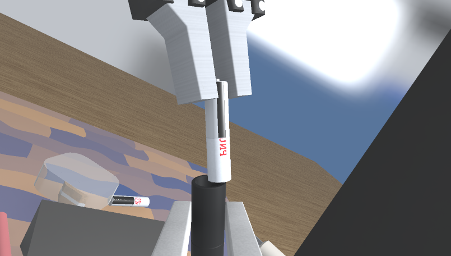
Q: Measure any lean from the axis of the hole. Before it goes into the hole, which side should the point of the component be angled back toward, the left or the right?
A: It should be angled back toward the left.

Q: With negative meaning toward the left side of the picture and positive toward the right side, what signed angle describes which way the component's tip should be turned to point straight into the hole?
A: -4°

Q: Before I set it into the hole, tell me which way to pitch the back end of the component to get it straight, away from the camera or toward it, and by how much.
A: Toward the camera by 11°

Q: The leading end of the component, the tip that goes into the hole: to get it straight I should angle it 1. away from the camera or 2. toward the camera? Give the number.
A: 1

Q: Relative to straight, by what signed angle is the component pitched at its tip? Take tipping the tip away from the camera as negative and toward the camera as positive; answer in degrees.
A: +11°

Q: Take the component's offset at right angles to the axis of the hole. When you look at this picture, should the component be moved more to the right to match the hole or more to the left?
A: left

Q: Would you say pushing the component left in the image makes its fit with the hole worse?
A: No

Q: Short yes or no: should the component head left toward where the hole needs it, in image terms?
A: Yes
